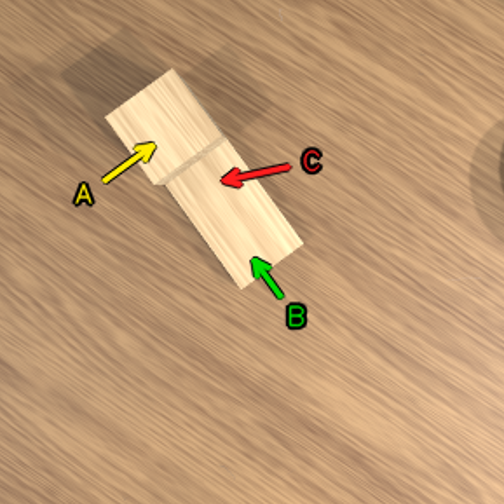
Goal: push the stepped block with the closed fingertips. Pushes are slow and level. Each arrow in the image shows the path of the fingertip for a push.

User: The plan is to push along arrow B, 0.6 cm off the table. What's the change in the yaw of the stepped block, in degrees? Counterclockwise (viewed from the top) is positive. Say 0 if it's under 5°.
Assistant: 0
